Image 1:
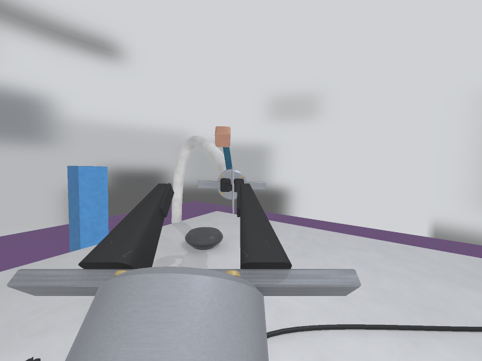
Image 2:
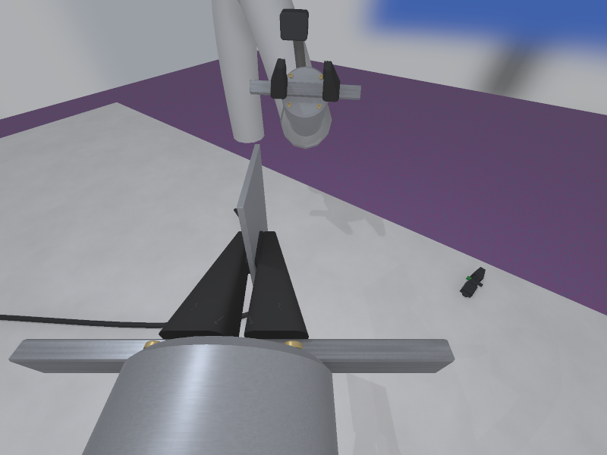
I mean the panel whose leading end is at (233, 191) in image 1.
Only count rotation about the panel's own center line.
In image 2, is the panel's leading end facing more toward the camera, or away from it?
Away

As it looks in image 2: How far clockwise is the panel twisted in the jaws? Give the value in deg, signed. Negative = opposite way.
2
